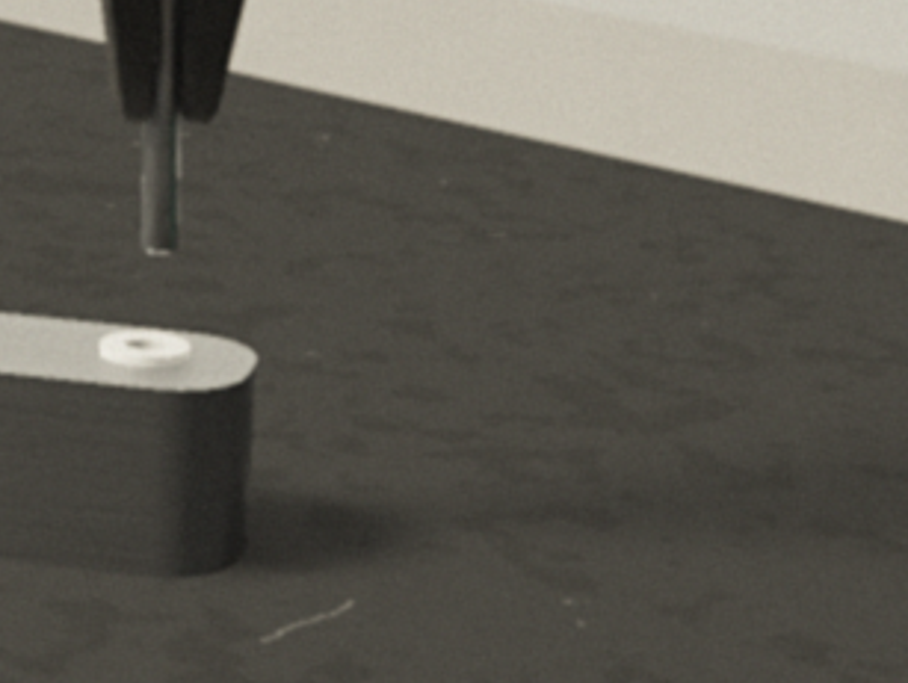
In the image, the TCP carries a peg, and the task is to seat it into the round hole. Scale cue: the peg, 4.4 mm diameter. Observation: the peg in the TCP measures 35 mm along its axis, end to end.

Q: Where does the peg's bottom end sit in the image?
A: x=159, y=250
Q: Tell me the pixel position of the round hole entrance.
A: x=144, y=344
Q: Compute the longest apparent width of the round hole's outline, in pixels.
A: 42 px
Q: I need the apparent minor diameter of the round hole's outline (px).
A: 12 px
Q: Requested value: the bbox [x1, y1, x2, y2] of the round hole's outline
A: [124, 338, 165, 350]
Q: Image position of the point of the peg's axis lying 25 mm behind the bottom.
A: x=165, y=41
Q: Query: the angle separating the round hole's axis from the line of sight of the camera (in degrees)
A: 74 deg
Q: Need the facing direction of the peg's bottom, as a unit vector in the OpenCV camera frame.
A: [-0.09, 0.91, 0.41]
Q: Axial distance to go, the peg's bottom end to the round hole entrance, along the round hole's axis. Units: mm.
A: 12 mm
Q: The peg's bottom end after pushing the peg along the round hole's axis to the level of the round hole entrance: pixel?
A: x=156, y=342
